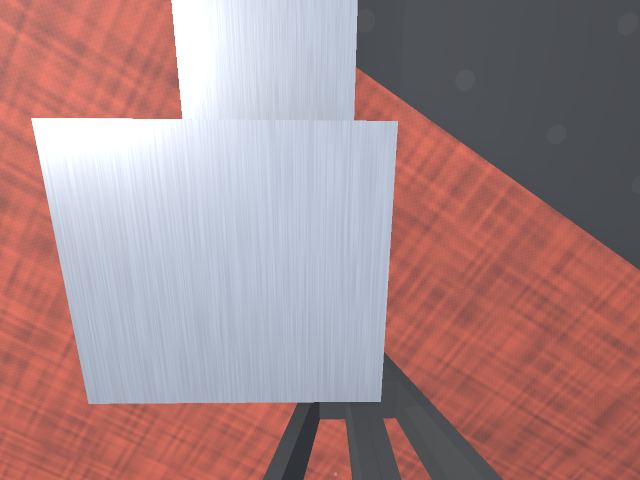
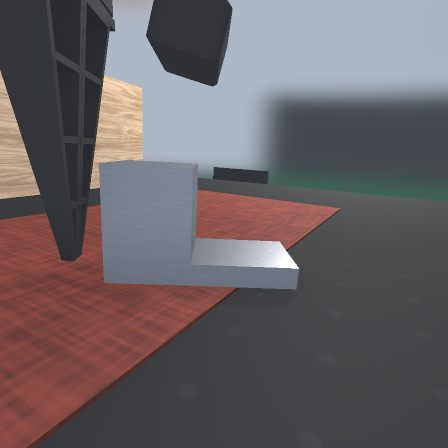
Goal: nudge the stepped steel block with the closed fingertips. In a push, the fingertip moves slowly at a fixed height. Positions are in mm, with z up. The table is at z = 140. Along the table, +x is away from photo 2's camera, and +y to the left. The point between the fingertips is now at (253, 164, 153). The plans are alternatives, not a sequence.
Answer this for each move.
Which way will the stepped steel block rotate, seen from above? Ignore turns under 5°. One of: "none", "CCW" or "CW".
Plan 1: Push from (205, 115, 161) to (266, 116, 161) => none
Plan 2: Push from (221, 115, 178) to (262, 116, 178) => none
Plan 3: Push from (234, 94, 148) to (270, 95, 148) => CCW
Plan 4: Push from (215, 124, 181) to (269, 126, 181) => CW
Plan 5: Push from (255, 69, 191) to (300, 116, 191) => CCW
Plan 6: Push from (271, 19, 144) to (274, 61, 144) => none
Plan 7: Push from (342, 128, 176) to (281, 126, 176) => CCW
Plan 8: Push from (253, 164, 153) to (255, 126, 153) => CCW
